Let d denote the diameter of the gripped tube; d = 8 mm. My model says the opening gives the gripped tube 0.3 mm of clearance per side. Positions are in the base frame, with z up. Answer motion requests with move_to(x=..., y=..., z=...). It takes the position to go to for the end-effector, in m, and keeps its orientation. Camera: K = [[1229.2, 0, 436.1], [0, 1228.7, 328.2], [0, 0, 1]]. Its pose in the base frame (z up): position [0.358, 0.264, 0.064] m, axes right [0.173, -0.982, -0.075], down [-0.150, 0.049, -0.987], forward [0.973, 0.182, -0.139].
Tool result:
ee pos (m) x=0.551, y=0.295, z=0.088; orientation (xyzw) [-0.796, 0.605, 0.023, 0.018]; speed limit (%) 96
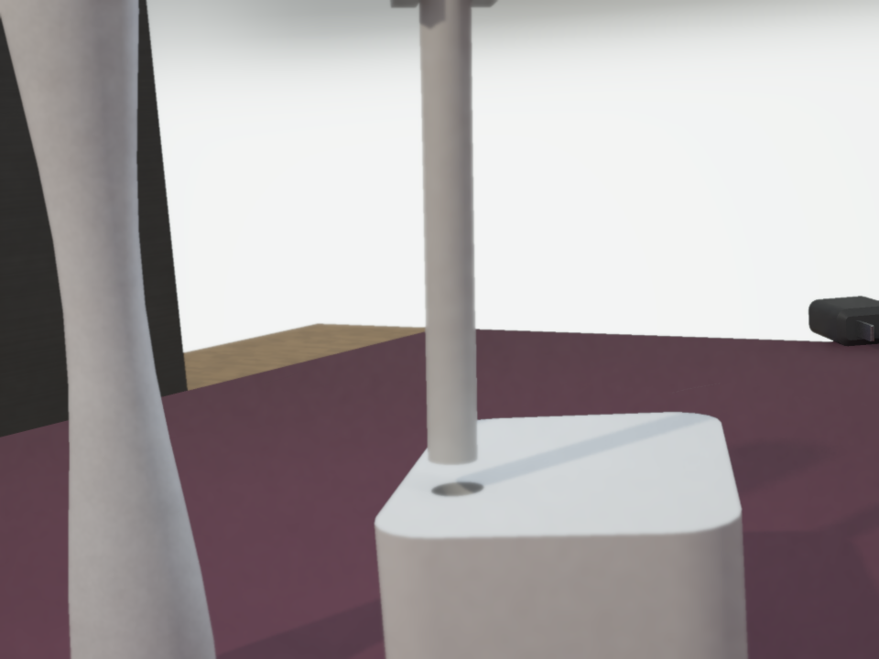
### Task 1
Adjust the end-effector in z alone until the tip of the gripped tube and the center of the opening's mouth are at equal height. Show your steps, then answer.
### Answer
Now at x=0.551, y=0.295, z=0.088
Move by x=0.000, y=0.000, z=-0.005
x: 0.551 + 0.000 = 0.551
y: 0.295 + 0.000 = 0.295
z: 0.088 - 0.005 = 0.083
Answer: move_to(x=0.551, y=0.295, z=0.083)
